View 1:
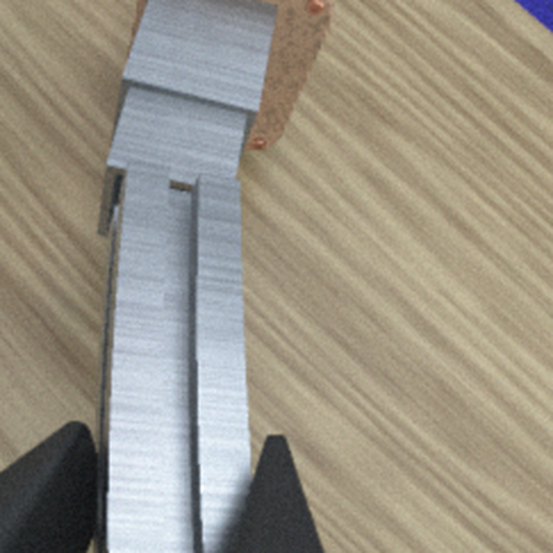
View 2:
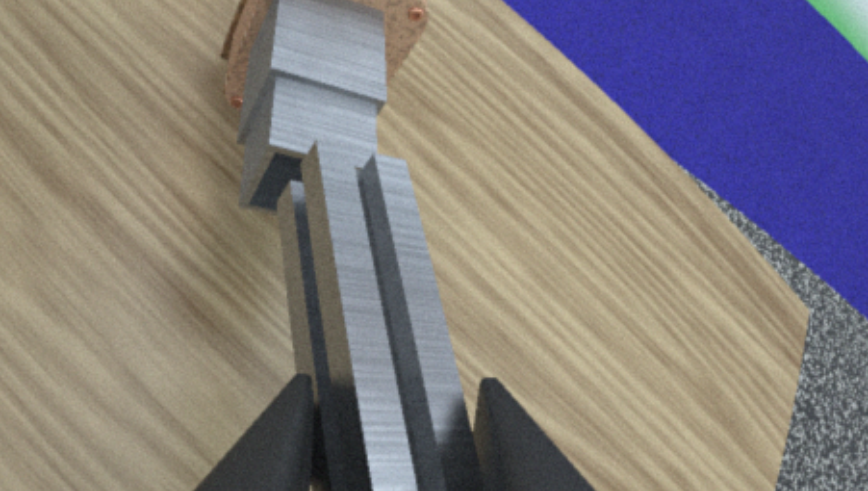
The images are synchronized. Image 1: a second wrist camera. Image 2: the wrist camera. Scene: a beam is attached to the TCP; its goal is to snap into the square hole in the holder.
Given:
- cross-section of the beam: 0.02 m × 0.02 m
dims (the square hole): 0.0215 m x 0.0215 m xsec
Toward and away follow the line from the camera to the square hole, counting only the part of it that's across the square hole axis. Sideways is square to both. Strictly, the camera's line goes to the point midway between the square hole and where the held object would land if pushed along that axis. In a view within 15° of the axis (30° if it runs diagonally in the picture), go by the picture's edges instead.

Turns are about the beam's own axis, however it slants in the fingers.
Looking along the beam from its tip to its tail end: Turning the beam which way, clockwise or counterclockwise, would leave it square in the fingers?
clockwise

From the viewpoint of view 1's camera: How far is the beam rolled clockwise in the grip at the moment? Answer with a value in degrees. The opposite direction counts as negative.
28

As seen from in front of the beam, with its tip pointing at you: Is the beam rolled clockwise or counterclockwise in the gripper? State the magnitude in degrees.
counterclockwise, 28°
